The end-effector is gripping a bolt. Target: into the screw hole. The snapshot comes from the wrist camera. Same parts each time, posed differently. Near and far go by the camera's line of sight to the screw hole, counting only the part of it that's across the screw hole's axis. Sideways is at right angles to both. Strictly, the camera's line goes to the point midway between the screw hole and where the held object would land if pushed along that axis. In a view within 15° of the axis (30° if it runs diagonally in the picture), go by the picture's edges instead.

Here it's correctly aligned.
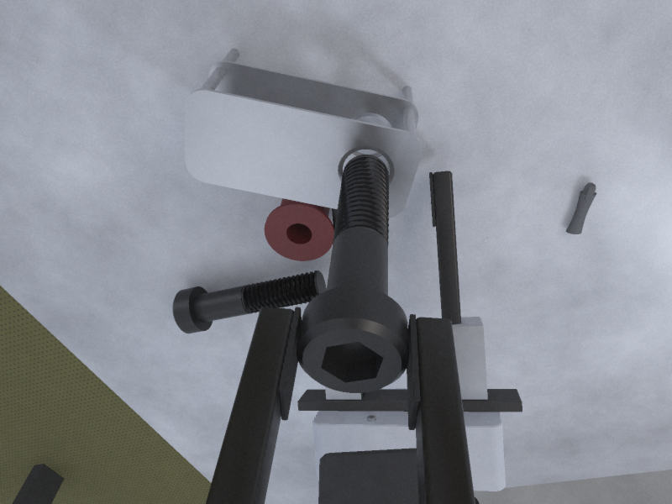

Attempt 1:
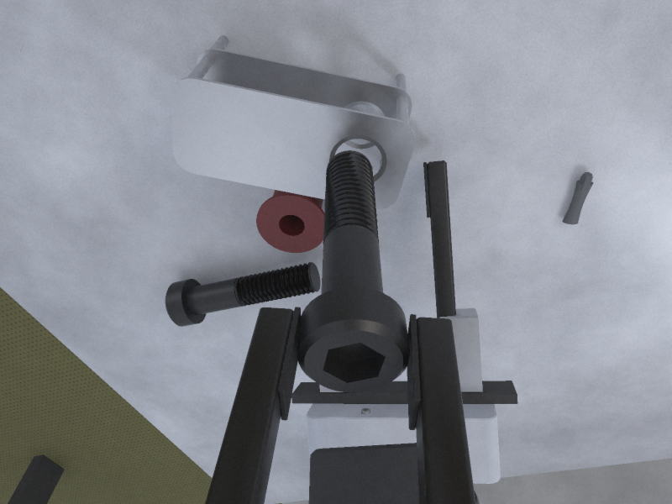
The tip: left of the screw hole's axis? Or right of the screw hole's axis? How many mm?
3 mm left

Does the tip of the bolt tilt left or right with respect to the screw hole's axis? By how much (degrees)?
3.9 degrees left

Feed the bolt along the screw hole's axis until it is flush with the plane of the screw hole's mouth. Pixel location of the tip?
(349, 169)

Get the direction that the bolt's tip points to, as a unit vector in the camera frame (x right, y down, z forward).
[0.01, -0.64, 0.77]

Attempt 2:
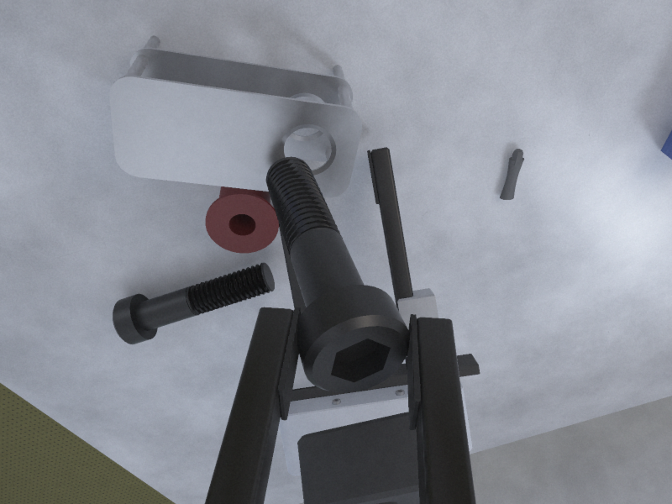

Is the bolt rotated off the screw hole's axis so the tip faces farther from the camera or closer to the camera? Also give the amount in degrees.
0.2 degrees closer

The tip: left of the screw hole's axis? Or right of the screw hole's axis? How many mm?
9 mm left

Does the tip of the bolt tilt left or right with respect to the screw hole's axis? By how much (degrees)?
10.2 degrees left

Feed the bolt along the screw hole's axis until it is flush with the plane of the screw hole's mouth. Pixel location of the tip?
(288, 168)

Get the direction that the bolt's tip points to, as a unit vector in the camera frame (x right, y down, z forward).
[-0.26, -0.61, 0.75]

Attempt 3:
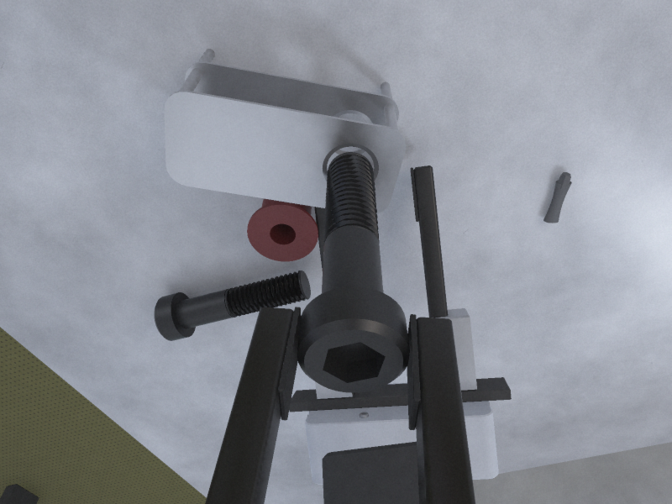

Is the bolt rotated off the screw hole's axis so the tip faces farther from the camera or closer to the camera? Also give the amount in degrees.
0.5 degrees closer

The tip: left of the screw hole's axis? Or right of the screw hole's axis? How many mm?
0 mm

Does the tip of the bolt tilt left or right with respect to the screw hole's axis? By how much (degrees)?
0.1 degrees right

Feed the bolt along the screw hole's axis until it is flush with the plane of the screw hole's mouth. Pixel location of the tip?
(350, 168)

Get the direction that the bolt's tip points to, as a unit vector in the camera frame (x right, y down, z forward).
[0.01, -0.63, 0.77]

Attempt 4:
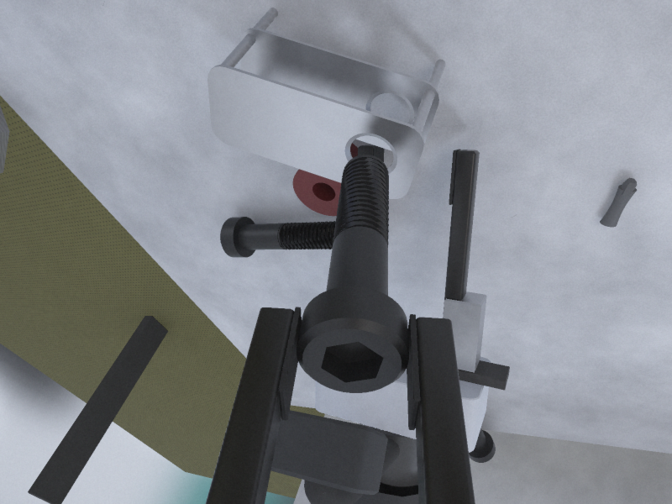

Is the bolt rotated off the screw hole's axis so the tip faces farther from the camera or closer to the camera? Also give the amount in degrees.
15.2 degrees farther

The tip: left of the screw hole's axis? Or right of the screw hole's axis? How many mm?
1 mm right

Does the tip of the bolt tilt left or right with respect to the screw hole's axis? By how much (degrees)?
9.5 degrees left

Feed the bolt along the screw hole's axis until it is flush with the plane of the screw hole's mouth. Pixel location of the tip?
(374, 154)

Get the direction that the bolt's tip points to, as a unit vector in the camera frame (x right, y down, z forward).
[0.08, -0.62, 0.78]

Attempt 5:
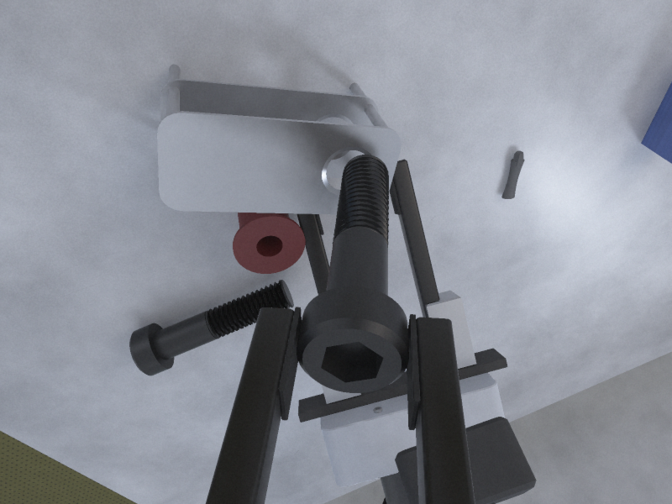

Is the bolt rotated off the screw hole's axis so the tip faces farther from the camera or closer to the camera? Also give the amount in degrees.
8.3 degrees farther

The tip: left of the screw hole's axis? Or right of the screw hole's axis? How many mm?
6 mm right

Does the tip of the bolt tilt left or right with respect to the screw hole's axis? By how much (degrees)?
16.0 degrees right

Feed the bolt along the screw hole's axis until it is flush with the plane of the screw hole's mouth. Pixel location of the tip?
(362, 168)

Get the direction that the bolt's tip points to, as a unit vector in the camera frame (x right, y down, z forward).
[0.08, -0.62, 0.78]

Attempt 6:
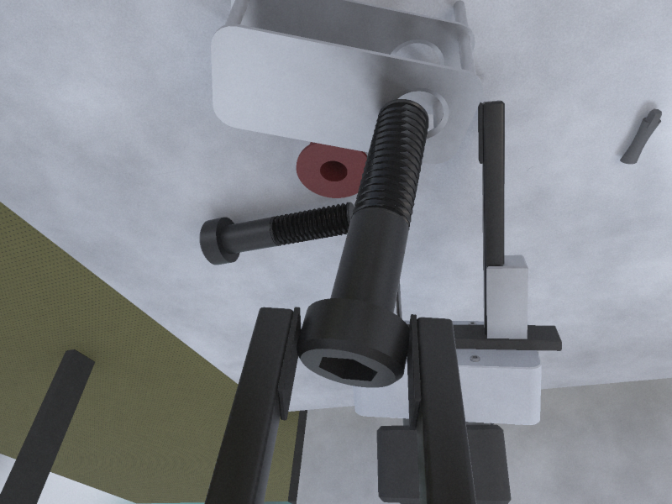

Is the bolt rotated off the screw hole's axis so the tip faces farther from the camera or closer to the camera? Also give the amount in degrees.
5.0 degrees closer

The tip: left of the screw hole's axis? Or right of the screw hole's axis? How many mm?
5 mm left

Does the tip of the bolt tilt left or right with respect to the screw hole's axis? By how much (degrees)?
8.9 degrees right

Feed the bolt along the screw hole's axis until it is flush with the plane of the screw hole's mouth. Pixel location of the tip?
(403, 115)

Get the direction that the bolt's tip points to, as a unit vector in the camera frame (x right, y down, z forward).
[0.22, -0.82, 0.52]

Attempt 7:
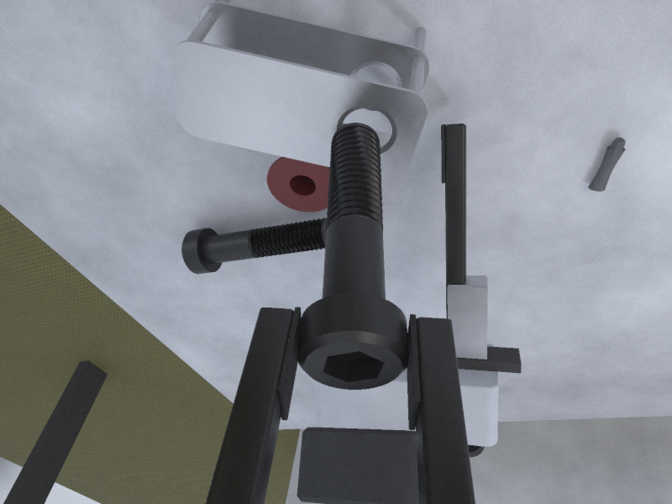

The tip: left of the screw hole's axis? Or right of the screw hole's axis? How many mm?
4 mm left

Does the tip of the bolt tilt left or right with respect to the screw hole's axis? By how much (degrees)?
6.5 degrees left

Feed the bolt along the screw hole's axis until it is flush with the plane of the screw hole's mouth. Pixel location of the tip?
(356, 139)

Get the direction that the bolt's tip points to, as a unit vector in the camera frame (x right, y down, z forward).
[0.03, -0.75, 0.66]
